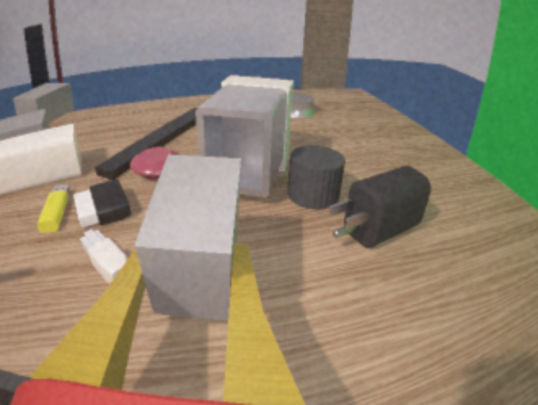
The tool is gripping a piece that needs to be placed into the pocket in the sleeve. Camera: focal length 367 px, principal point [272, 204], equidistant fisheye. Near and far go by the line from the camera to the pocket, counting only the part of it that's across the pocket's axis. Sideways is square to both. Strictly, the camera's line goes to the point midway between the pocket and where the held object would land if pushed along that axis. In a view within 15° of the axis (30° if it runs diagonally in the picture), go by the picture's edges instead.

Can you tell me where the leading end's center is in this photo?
[205, 193]

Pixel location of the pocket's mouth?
[233, 153]

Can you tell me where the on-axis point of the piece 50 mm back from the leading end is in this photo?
[189, 273]

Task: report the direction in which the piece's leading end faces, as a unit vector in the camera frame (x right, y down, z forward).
[-0.01, -0.65, 0.76]

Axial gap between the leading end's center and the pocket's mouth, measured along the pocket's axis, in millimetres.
45.3 mm

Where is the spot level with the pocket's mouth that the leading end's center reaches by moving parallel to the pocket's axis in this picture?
[231, 154]

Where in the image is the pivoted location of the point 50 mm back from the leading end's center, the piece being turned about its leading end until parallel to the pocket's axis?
[162, 259]

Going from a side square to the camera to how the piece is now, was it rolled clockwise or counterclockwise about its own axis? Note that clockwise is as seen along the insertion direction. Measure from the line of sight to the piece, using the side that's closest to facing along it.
Counterclockwise

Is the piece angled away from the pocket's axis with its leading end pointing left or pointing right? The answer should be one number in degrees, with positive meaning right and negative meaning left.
-14

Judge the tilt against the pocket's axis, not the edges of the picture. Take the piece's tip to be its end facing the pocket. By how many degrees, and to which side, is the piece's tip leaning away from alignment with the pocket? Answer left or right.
14 degrees, left

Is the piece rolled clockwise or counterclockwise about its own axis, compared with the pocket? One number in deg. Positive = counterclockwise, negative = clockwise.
-3

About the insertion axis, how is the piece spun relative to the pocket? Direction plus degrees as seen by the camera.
CW 3°

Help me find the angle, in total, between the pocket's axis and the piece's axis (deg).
14°
